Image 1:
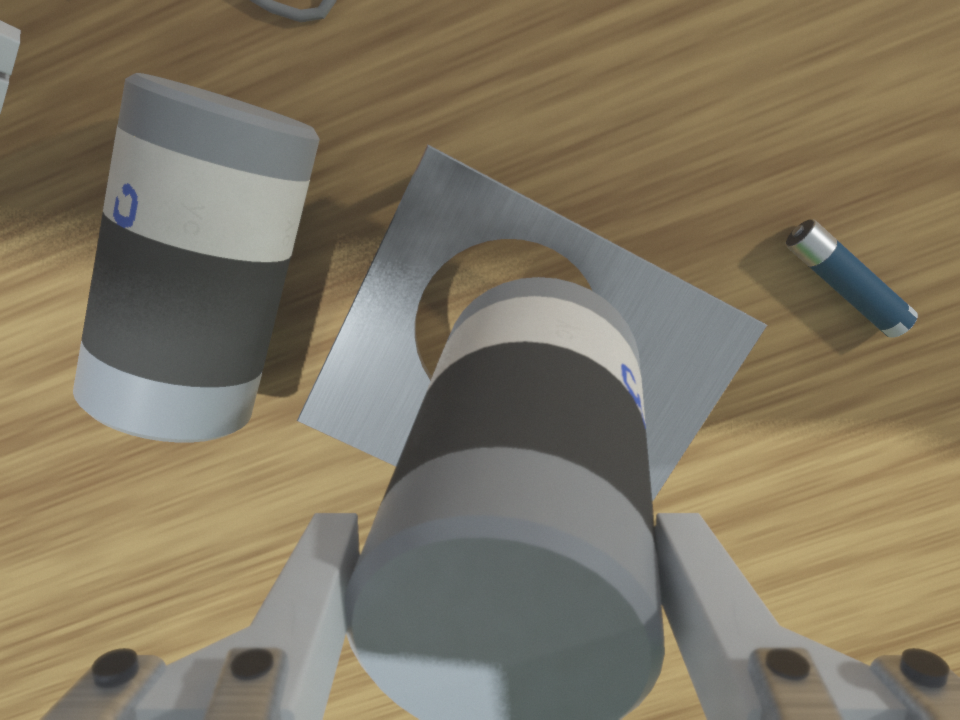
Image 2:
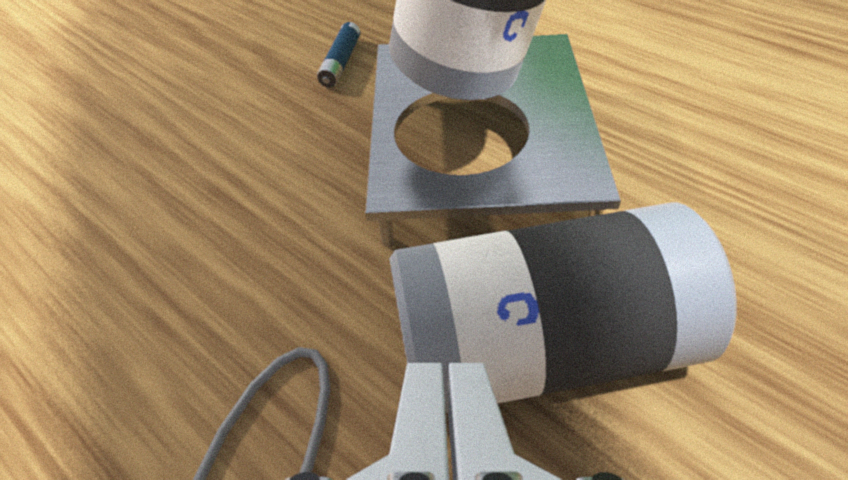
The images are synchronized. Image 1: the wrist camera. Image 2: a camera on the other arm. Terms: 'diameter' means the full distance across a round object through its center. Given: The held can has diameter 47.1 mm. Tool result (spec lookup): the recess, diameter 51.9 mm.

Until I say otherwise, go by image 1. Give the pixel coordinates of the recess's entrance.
(507, 332)
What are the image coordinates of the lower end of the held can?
(541, 363)
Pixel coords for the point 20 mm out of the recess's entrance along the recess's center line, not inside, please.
(510, 353)
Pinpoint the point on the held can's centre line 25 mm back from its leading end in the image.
(532, 419)
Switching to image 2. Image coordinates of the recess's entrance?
(461, 128)
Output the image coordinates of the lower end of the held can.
(453, 61)
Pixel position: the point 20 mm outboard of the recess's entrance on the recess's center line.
(460, 83)
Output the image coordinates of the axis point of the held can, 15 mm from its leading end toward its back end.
(463, 23)
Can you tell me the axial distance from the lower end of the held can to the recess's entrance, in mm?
24.9
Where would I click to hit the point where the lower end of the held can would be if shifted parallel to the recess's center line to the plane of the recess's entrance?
(454, 117)
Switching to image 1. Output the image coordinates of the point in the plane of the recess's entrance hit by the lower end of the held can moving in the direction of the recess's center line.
(534, 336)
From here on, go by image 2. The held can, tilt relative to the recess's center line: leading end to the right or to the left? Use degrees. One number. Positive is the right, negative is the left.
-14
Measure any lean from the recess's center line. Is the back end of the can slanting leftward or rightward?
It slants rightward.
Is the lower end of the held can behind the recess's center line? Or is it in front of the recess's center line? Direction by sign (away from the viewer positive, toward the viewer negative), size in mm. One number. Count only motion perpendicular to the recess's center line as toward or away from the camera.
7.0
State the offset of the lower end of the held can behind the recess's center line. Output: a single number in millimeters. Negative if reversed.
7.0
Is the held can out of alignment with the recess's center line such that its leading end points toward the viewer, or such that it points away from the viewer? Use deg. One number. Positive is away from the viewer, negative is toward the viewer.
2
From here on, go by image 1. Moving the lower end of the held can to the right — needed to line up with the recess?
no
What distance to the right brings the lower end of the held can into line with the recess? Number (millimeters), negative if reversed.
-6.9
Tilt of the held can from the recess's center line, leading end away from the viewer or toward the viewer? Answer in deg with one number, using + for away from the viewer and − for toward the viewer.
-10
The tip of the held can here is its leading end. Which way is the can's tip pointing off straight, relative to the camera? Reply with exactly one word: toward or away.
toward
